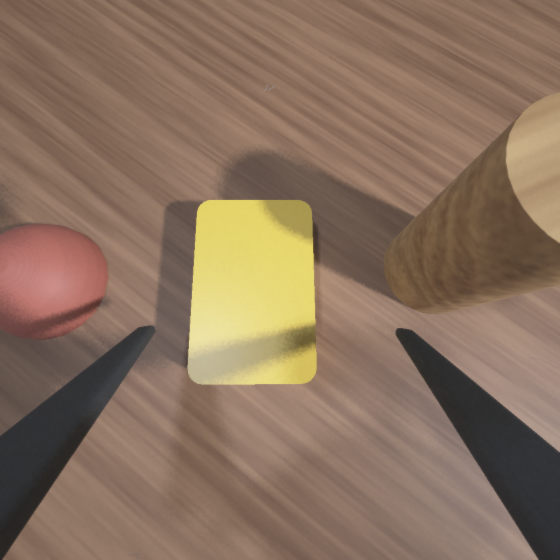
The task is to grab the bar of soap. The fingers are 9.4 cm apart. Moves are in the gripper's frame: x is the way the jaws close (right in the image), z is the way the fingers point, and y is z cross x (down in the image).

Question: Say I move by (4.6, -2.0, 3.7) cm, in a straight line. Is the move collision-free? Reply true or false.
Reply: false

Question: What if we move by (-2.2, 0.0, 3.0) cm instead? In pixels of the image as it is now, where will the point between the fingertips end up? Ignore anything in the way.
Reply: (229, 297)

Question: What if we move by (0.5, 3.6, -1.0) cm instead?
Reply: (287, 419)
